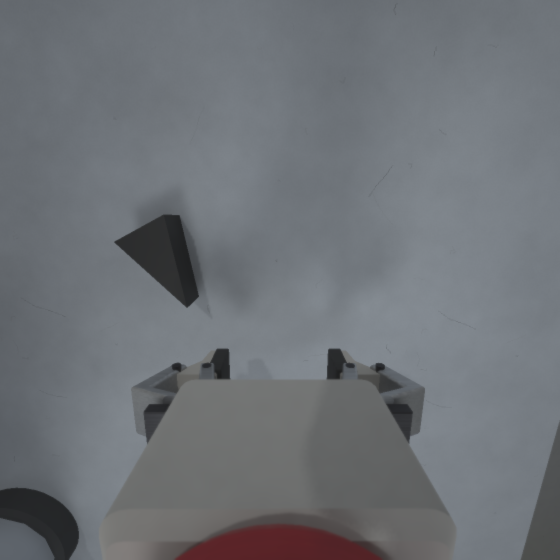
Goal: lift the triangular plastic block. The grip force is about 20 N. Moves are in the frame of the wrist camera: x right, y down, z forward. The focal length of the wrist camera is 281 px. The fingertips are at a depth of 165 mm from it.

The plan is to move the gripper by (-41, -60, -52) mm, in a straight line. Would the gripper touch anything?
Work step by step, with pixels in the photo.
Path of the gripper's tip: (278, 366) to (174, 258)
Height above the table: 47 mm to 85 mm
Nothing is in the way.
Answer: No.
